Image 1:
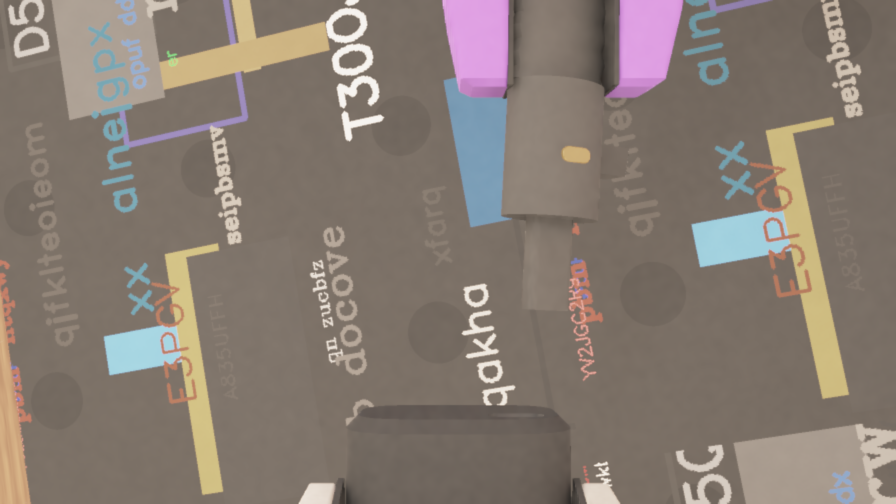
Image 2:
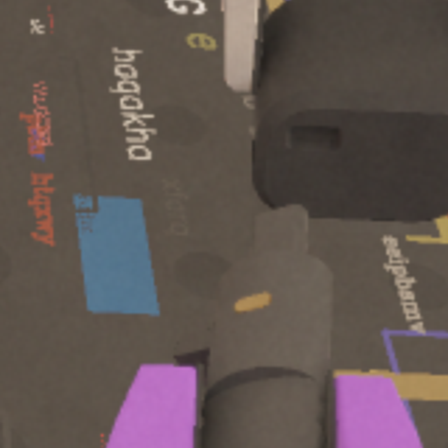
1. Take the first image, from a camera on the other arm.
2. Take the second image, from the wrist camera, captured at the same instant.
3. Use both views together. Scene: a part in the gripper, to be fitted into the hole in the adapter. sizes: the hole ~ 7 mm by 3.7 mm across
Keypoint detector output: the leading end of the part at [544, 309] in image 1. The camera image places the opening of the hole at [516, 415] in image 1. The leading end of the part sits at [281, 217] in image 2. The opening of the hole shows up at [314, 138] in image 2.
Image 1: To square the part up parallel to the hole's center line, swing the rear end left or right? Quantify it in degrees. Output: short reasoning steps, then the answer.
Tip at [544, 309]
30 mm back along its center line: [556, 80]
If it were straight, that would be at [543, 81]
The difference has a component of 13.3 px right
At about 7.66 px/mm, that's 13.3 / 7.66 = 1.7 mm
Its rear end leans asin(1.7 / 30) = 3° that way, so its tip points left
Answer: 3° left

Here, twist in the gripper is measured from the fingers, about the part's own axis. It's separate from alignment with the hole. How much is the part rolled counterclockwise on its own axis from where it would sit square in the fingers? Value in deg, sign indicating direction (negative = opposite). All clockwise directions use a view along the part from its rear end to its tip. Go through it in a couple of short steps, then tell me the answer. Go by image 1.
Across its tip, its midline runs from [523, 309] to [565, 310]
Square in the fingers, that would run from [520, 308] to [569, 311]
So it's rolled about 26° counterclockwise
Answer: 26

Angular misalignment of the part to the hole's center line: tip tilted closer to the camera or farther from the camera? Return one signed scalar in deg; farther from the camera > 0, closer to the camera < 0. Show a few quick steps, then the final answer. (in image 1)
If it were straight, the part would be seen about 90° from end-on
It's seen about 89° from end-on
Its rear end leans 90 - 89 = 1° closer to the camera, so its tip points farther from the camera
Answer: 1

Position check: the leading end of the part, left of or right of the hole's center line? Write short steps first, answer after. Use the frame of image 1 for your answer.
Tip at [544, 309], hole at [516, 415]
Gap along the axis ≈ 13.4 mm
Pushed straight in, it lands at [545, 414]
Its miss has a component of 29.5 px right
Scale that way ≈ 7.86 px/mm
Offset = 29.5 / 7.86 = 3.8 mm
Answer: Right

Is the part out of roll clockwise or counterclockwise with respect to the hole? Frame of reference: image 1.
Counterclockwise

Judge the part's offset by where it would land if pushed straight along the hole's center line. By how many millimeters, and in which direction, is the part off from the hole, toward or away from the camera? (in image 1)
1.3 mm away from the camera

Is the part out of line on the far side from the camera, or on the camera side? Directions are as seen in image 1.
On the far side from the camera, 1.3 mm.
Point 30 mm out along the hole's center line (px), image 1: [514, 181]
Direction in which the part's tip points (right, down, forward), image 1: [-0.06, 1.00, -0.04]
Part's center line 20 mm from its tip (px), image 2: [270, 340]
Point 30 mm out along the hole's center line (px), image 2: [316, 317]
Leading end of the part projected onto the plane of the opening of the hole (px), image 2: [281, 143]
